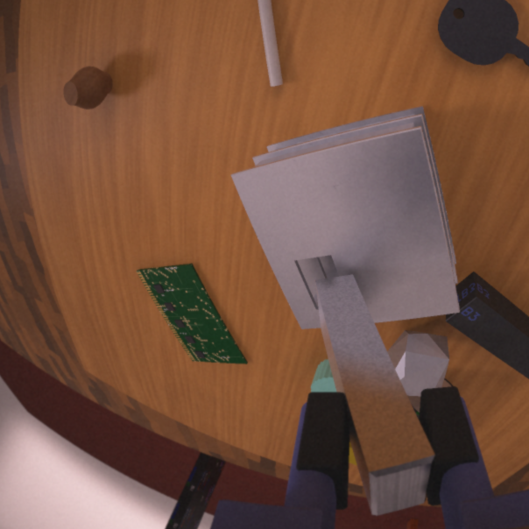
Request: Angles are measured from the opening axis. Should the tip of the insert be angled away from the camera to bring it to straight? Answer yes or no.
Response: no
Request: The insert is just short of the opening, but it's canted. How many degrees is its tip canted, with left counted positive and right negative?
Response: +19.5°
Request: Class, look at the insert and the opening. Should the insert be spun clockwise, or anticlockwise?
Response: anticlockwise
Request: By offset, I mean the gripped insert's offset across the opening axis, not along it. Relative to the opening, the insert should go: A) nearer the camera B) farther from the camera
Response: A
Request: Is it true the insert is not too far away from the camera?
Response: No
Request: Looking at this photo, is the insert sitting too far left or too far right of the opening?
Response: It's sitting too far right.
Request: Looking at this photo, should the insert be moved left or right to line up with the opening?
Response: It should be moved left.
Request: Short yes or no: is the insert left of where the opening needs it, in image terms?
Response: No
